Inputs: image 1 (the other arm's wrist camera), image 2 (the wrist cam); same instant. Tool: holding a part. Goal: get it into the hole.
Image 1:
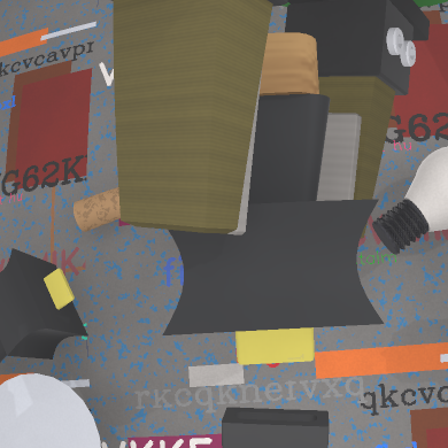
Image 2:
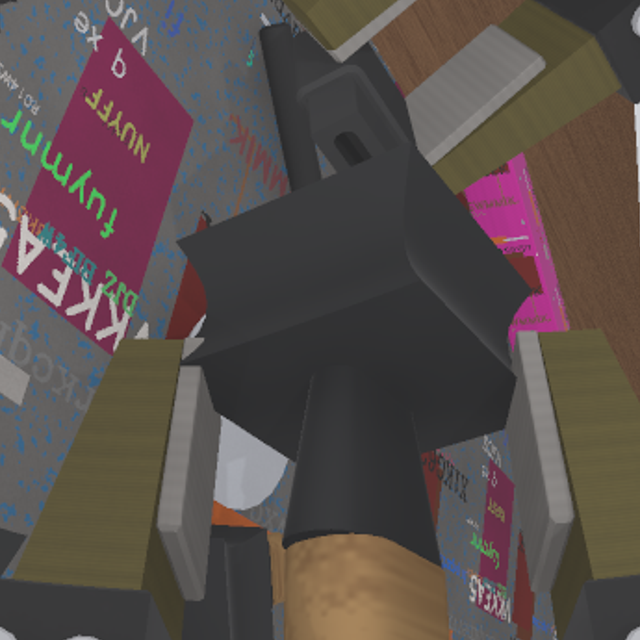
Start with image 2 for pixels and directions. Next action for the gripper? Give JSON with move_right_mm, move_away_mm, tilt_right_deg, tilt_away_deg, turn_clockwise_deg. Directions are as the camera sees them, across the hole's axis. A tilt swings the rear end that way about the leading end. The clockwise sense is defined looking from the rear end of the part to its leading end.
{"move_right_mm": 2.0, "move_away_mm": -1.1, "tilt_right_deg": 6, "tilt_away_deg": -7, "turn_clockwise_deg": 3}

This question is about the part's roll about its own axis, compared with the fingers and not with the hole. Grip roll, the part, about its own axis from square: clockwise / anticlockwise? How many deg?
31° anticlockwise

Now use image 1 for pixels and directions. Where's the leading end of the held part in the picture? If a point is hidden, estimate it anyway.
x=276, y=362

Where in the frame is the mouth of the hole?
x=276, y=416

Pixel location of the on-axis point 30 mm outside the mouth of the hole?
x=279, y=243

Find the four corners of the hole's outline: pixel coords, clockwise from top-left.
x=236, y=411, x=317, y=414, x=317, y=421, x=234, y=418

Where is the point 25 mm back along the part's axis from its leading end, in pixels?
x=268, y=216

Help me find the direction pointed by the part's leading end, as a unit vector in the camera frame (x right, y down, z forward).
[0.05, 0.99, 0.13]

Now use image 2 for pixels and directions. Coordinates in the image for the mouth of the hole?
x=366, y=169

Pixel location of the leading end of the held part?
x=359, y=223

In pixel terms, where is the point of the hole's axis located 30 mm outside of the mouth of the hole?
x=395, y=338

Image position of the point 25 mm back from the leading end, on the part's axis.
x=363, y=394

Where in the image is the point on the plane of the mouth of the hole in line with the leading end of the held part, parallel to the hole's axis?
x=352, y=178

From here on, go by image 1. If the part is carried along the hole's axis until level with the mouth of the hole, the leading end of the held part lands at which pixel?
x=275, y=411
